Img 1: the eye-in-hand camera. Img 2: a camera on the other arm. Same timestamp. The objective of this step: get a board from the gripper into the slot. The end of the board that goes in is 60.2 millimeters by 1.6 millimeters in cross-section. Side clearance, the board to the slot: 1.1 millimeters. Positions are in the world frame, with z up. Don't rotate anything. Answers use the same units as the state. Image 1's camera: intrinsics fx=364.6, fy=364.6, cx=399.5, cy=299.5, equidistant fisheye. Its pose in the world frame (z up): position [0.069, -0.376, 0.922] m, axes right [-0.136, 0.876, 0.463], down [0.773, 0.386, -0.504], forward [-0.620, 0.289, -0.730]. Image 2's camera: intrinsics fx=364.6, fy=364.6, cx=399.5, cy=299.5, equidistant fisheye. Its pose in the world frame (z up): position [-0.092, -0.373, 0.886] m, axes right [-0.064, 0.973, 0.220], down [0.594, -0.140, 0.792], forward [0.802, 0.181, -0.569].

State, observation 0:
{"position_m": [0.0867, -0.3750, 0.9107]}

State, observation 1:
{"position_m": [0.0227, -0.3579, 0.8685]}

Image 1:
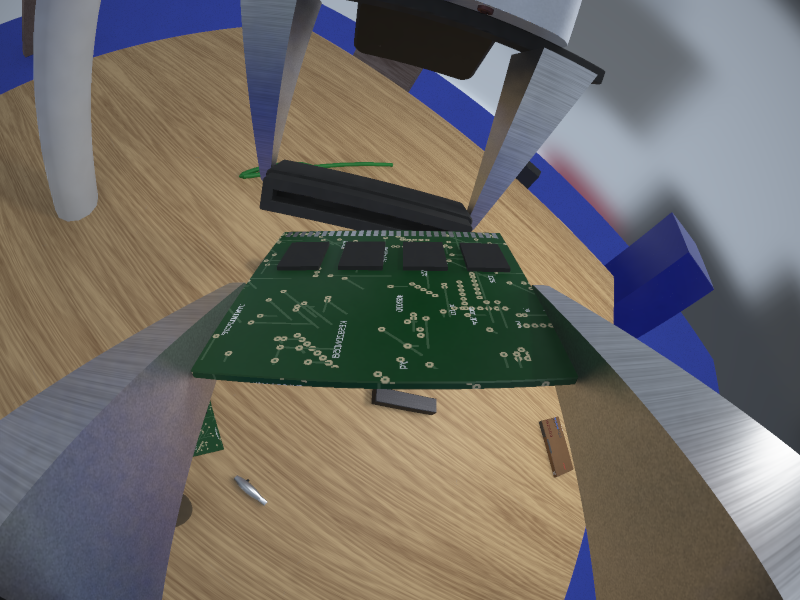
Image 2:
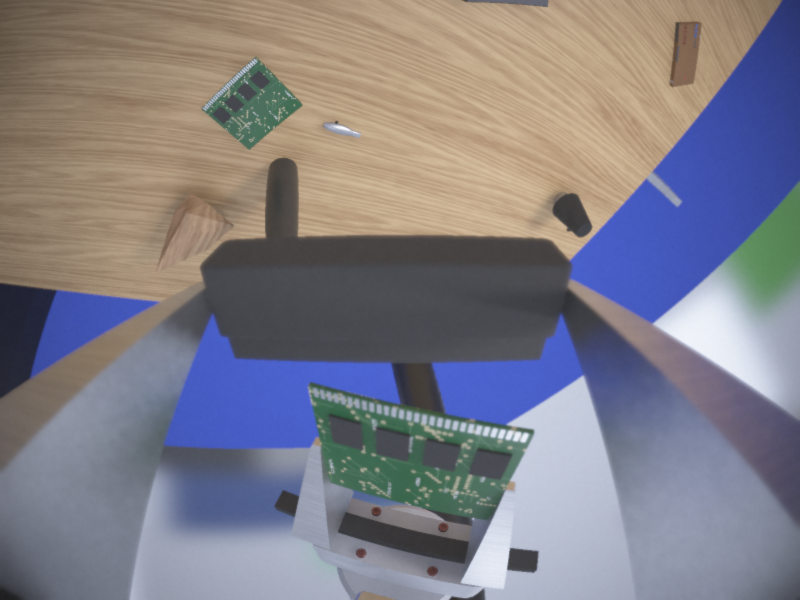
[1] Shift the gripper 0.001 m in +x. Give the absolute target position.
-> [0.0237, -0.3579, 0.8685]
